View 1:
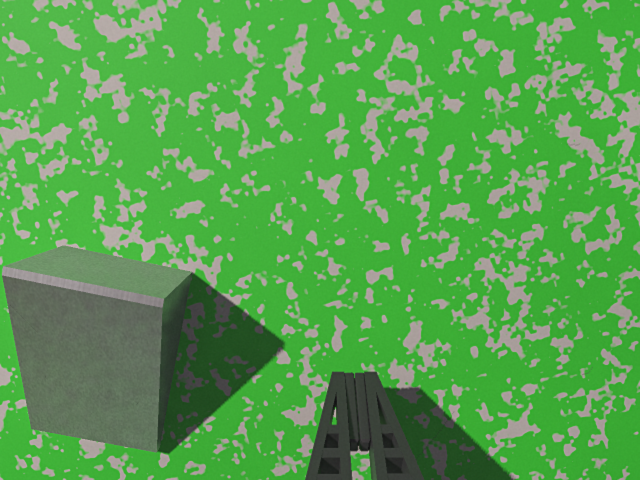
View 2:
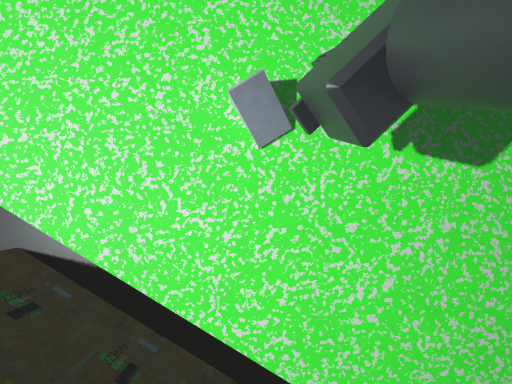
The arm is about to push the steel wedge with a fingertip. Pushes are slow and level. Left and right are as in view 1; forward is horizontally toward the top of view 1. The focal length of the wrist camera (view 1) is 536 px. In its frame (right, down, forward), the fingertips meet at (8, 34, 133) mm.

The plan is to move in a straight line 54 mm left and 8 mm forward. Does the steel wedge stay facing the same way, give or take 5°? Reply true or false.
true
